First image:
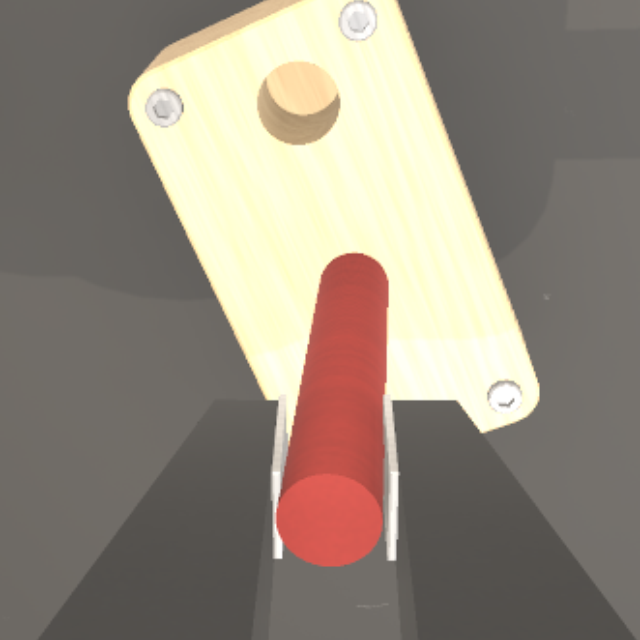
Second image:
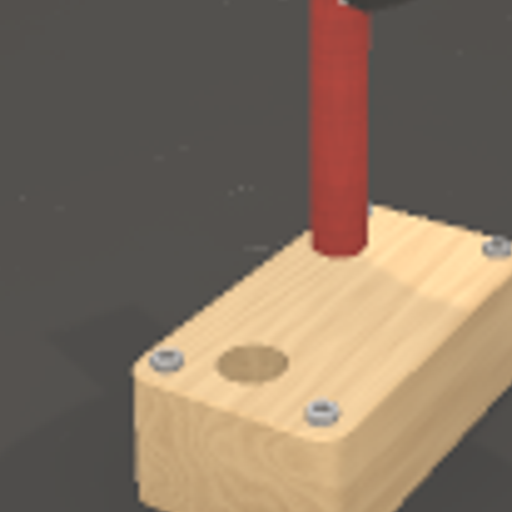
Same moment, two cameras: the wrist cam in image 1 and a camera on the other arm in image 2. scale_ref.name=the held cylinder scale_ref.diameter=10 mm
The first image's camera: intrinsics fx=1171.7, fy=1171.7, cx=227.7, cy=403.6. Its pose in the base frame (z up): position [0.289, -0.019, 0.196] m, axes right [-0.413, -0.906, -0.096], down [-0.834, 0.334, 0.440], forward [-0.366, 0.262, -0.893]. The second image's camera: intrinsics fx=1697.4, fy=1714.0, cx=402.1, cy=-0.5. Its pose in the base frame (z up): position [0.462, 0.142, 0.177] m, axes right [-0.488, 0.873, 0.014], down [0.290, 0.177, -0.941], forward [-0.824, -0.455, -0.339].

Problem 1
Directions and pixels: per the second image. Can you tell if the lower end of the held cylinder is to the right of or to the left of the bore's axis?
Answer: right
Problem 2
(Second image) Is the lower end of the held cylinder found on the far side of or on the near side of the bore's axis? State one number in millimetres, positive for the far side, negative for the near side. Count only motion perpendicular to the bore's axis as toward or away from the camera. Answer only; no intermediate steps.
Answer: 20.4
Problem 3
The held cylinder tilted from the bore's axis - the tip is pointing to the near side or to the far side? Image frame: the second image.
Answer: far side
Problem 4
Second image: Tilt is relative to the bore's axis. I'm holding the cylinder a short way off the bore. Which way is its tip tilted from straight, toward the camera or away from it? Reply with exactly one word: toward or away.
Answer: away
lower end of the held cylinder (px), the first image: (354, 285)
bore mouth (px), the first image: (298, 103)
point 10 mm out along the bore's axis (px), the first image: (295, 119)
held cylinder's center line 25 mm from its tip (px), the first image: (347, 350)
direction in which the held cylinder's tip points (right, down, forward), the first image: [0.13, -0.42, 0.90]
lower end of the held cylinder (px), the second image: (338, 243)
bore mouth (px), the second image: (252, 363)
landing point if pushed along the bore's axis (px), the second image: (338, 299)
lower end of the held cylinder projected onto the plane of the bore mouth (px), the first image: (354, 260)
